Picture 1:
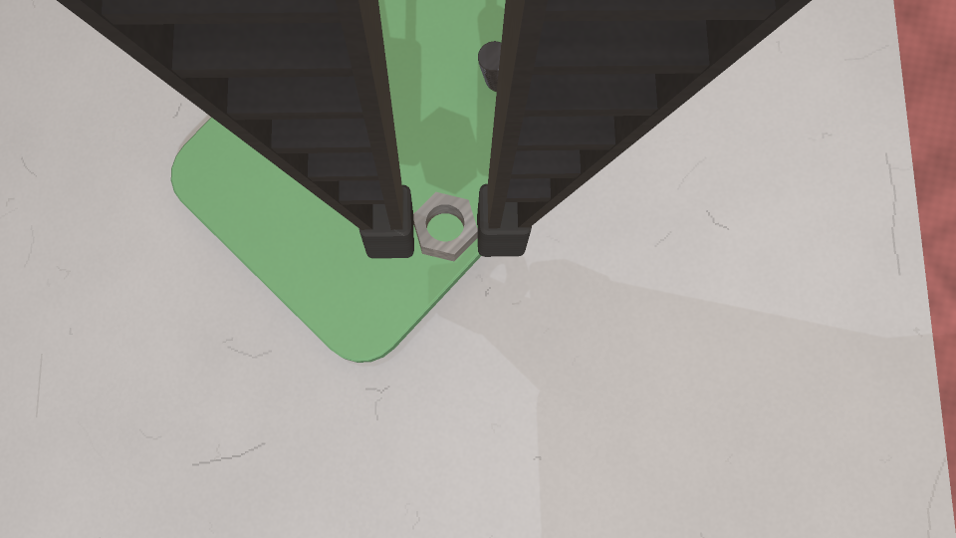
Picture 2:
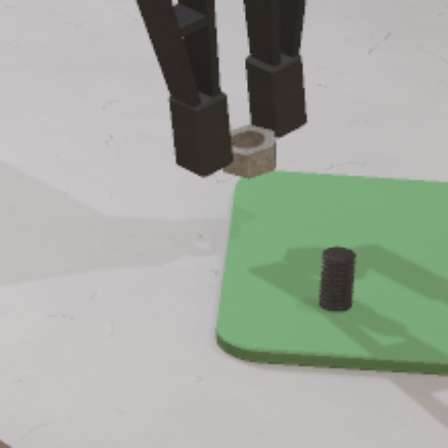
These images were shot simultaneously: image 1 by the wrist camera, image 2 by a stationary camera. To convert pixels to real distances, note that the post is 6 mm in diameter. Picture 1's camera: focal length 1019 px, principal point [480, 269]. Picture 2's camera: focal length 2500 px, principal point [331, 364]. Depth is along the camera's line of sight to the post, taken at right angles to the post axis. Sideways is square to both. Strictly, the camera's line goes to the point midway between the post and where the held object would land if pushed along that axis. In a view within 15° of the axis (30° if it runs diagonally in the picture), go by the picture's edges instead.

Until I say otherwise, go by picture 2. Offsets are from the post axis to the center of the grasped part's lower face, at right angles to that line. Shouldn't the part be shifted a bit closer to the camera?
Yes
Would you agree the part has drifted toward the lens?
No
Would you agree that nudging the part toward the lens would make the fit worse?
No
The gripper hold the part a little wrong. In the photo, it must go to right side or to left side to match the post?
Right side
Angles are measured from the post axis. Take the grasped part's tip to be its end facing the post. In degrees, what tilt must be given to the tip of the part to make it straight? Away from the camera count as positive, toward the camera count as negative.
-8°
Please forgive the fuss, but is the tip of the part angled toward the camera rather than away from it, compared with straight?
No
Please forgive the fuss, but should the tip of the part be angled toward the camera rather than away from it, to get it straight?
Yes
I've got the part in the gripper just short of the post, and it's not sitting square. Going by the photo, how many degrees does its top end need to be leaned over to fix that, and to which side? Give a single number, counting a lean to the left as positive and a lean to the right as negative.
-7°
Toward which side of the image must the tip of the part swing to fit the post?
Left
